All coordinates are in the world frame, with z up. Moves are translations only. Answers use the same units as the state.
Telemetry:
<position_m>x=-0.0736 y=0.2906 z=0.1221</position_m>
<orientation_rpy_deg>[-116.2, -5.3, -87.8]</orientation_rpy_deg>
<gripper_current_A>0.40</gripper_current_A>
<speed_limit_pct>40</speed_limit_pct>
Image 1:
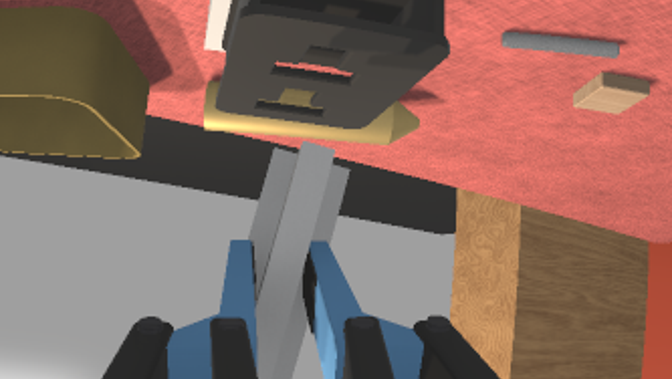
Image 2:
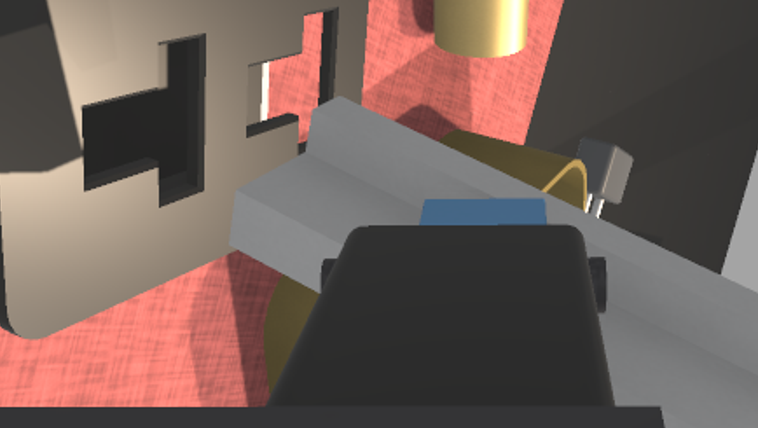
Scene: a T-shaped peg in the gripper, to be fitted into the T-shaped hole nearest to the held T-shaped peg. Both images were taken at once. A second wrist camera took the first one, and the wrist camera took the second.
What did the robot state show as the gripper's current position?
x=-0.0736 y=0.2906 z=0.1221
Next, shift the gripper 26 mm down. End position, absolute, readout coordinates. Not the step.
x=-0.0736 y=0.2906 z=0.0961
